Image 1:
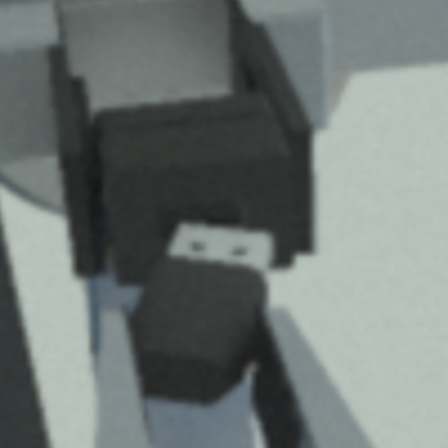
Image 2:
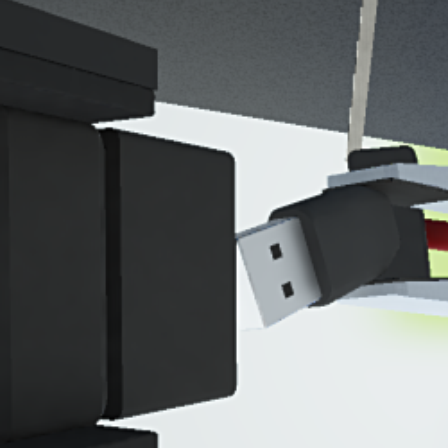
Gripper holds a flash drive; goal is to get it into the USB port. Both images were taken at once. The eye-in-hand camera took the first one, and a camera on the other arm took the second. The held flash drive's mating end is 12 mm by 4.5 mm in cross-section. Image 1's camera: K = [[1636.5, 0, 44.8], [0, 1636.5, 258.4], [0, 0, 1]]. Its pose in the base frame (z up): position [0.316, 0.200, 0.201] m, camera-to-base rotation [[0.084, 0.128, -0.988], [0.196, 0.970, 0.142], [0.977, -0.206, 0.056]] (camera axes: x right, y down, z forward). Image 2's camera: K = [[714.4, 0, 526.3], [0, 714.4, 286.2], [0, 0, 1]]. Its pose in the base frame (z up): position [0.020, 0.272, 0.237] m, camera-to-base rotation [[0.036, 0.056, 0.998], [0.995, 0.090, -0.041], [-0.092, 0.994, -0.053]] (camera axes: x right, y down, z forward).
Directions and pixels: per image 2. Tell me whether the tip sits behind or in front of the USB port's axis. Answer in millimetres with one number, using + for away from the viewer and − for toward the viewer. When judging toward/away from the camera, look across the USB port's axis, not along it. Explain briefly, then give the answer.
Image 2: tip at [238, 286], USB port at [172, 274]
Image 1: tip at [224, 243], USB port at [202, 222]
Let g be the gap along the axis, d the offset away from image 2's camera, and s the offset downward in image 2
s ≈ 1.4 mm
In image 2 it looks 7.4 mm out along the axis: 0.76 g - 0.66 d + 0.01 s = 7.4
In image 1 it looks 3.5 mm out along the axis: 0.47 g - 0.86 d + 0.18 s = 3.5
Solving: g = 12.3 mm, d = 2.9 mm
Answer: 2.9
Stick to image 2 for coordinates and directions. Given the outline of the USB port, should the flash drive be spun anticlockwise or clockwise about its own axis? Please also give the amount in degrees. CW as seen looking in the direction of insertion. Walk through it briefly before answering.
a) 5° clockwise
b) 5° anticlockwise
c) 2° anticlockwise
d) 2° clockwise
Across its tip, its midline runs from [223, 240] to [252, 330]
Matched to the USB port, that would run from [226, 239] to [249, 330]
So it's rolled about 5° clockwise
Answer: b
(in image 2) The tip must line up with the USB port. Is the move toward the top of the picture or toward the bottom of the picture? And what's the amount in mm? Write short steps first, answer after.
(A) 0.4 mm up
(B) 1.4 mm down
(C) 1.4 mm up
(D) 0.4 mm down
Tip at [238, 286], USB port at [172, 274]
Gap along the axis ≈ 12.4 mm
Pushed straight in, it lands at [152, 287]
Its miss has a component of 13.1 px toward the bottom of the picture
Scale that way ≈ 9.22 px/mm
Offset = 13.1 / 9.22 = 1.4 mm
Answer: C
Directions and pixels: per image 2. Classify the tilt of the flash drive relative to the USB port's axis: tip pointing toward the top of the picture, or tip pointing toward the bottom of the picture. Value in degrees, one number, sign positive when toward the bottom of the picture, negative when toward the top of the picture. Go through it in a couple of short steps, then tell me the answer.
Tip at [238, 286]
30 mm back along its center line: [369, 227]
If it were straight, that would be at [376, 283]
The difference has a component of 55.7 px toward the top of the picture
At about 6.13 px/mm, that's 55.7 / 6.13 = 9.1 mm
Its rear end leans asin(9.1 / 30) = 18° that way, so its tip points toward the bottom of the picture
Answer: 18
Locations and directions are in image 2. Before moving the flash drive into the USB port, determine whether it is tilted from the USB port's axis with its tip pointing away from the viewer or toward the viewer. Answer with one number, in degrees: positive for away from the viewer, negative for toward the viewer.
-1
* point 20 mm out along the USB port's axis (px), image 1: [223, 294]
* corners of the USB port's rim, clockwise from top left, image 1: [156, 211], [246, 202], [247, 232], [159, 242]
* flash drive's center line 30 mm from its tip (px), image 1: [181, 365]
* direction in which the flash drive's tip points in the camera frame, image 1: [0.26, -0.47, 0.84]
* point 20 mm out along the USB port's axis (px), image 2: [298, 274]
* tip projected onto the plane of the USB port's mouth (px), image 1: [211, 201]
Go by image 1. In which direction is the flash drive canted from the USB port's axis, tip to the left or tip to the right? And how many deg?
right, 17°
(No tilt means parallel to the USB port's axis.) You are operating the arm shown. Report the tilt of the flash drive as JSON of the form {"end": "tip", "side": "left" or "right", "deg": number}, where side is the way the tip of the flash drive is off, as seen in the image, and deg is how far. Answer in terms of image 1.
{"end": "tip", "side": "right", "deg": 17}
